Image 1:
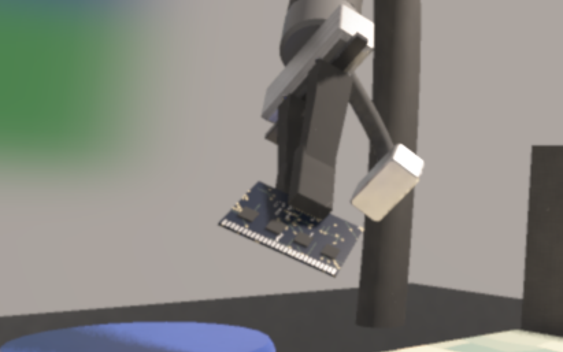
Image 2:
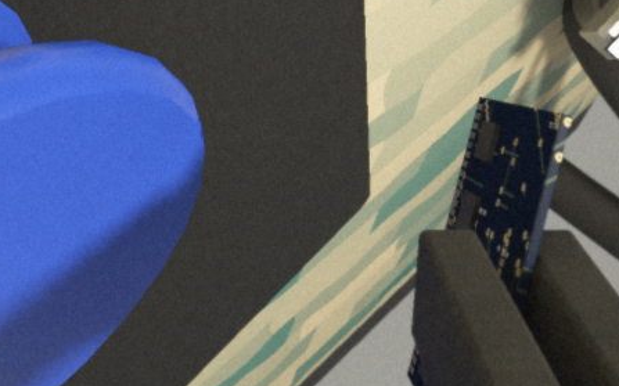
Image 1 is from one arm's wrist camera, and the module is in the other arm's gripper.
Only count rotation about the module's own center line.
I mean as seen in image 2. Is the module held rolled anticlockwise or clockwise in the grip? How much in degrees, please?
16 degrees clockwise
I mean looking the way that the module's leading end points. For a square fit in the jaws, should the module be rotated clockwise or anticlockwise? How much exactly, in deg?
16 degrees anticlockwise
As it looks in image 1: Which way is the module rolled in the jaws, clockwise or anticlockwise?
anticlockwise
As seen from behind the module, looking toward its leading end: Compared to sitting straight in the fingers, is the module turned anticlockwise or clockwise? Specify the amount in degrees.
16 degrees clockwise
